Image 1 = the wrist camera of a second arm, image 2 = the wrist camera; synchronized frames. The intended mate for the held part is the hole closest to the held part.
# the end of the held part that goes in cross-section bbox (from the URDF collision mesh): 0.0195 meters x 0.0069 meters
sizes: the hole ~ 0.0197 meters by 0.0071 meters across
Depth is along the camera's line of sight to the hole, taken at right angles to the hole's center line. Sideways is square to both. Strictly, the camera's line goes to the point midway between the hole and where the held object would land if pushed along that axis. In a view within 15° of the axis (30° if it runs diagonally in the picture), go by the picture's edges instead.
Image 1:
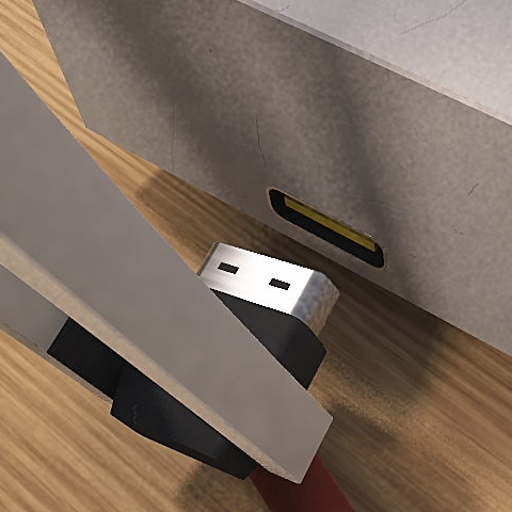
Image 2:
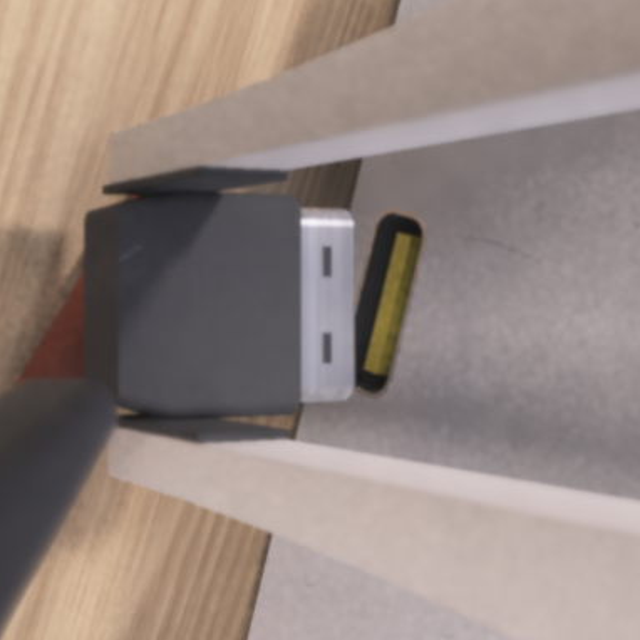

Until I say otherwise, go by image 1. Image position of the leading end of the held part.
(276, 267)
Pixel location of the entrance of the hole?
(325, 228)
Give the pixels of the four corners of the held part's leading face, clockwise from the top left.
(209, 237), (326, 272), (345, 297), (232, 262)
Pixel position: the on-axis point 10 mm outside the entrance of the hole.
(284, 279)
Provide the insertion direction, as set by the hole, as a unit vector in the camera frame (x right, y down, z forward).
[0.53, -0.69, 0.48]
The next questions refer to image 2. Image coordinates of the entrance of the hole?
(382, 303)
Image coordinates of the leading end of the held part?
(336, 304)
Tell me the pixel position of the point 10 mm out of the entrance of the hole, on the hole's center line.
(315, 296)
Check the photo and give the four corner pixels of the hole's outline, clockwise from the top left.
(381, 209), (427, 222), (383, 398), (339, 379)
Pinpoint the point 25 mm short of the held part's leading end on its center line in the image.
(114, 304)
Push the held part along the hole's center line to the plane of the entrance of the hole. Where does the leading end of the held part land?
(409, 312)
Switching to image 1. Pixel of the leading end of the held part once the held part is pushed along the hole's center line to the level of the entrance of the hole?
(322, 211)
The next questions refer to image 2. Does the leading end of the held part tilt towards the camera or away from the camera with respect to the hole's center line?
towards
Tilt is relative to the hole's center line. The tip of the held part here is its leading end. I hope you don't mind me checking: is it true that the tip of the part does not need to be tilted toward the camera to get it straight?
Yes
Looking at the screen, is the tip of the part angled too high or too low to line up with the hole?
Too high
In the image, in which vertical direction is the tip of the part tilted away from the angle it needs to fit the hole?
Up
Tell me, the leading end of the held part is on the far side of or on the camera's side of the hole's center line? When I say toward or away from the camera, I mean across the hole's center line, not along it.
camera's side
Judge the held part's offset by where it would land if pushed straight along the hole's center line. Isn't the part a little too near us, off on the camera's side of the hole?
Yes
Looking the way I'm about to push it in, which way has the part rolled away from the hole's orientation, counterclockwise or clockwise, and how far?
Counterclockwise, 14°.
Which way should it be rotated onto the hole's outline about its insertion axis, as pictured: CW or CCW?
CW
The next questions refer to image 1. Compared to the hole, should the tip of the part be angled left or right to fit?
Right.
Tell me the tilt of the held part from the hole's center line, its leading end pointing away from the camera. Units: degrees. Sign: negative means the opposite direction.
-5
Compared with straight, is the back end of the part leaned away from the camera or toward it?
Away from the camera
